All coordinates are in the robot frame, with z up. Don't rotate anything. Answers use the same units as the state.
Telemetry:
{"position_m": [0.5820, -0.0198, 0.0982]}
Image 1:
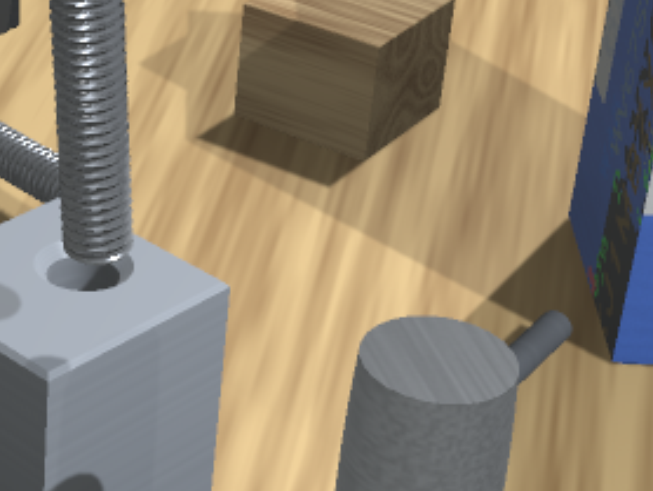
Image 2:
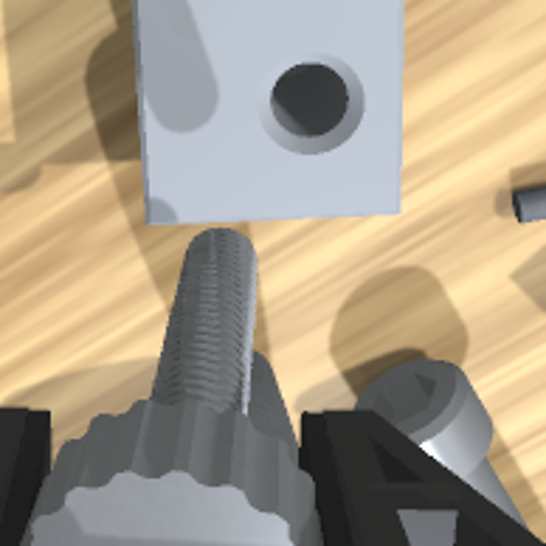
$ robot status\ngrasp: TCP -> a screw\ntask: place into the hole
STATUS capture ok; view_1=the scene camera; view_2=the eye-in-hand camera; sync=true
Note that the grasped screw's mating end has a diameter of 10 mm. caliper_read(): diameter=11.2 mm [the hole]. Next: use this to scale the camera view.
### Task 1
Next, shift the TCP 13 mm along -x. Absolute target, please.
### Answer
[0.5690, -0.0198, 0.0982]

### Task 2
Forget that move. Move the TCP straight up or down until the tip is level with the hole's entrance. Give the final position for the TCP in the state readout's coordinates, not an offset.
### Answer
[0.5820, -0.0198, 0.0821]
